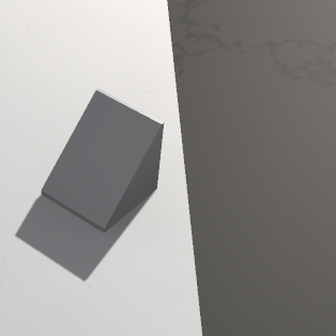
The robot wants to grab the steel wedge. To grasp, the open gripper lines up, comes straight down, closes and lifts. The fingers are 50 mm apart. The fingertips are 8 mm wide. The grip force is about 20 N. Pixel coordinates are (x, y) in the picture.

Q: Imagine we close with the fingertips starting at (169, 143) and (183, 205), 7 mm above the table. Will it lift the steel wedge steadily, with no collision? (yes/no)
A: no
